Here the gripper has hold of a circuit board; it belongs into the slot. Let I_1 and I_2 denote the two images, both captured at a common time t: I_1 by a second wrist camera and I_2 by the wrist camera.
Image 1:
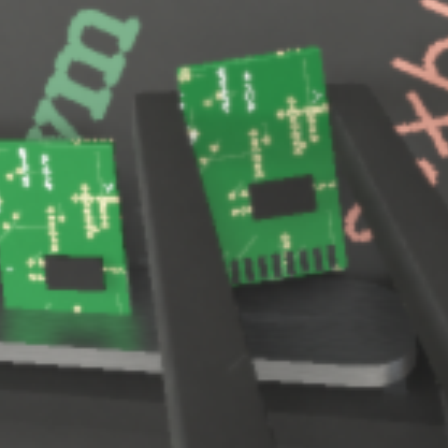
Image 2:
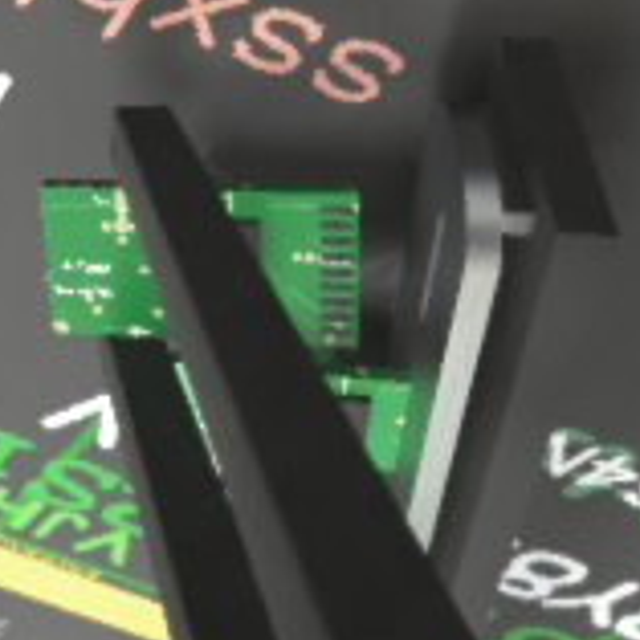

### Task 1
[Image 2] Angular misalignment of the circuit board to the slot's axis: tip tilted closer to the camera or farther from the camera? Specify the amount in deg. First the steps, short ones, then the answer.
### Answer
If it were straight, the circuit board would be seen about 82° from end-on
It's seen about 84° from end-on
Its tail end leans 84 - 82 = 2° farther from the camera, so its tip points closer to the camera
So: Closer, 2°
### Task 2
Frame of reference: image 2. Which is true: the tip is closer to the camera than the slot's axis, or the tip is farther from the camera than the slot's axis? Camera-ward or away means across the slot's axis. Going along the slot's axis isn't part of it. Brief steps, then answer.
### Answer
Image 2: tip at (357, 268), slot at (430, 276)
Image 1: tip at (276, 276), slot at (261, 318)
Let g be the gap along the axis, d the offset away from image 2's camera, and s the offset downward in image 2
s ≈ -0.4 mm
In image 2 it looks 7.1 mm out along the axis: 0.98 g + 0.18 d = 7.1
In image 1 it looks 2.7 mm across the axis (right is positive): -0.76 d - 0.66 s = 2.7
Solving: g = 7.8 mm, d = -3.2 mm
So: Closer
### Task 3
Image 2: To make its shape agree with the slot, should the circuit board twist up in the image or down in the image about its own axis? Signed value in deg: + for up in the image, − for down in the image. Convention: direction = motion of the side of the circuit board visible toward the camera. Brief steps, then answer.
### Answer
Across its tip, its midline runs from (356, 342) to (358, 189)
Matched to the slot, that would run from (353, 322) to (362, 208)
So it's rolled about 16° up in the image
So: -16
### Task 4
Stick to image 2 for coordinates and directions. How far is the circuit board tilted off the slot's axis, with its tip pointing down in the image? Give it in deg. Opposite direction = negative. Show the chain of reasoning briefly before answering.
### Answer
Tip at (357, 268)
30 mm back along its center line: (76, 258)
If it were straight, that would be at (75, 248)
The difference has a component of 9.1 px down in the image
At about 9.18 px/mm, that's 9.1 / 9.18 = 1.0 mm
Its tail end leans asin(1.0 / 30) = 2° that way, so its tip points up in the image
So: -2
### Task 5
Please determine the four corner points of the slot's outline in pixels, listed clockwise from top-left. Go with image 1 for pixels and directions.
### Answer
(193, 310), (333, 317), (333, 326), (192, 318)
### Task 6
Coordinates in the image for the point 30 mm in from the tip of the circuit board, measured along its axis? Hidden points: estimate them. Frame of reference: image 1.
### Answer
(250, 79)
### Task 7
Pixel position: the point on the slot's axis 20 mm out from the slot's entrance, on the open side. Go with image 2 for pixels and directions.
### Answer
(237, 263)
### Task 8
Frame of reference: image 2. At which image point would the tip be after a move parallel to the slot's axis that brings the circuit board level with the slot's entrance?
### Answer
(436, 273)
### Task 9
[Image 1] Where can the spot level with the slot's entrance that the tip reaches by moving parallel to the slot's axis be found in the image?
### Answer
(281, 326)
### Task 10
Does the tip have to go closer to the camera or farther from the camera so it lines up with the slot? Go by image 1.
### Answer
Farther
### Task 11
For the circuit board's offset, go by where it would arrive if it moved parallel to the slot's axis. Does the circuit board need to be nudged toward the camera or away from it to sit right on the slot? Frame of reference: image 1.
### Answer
Away from it
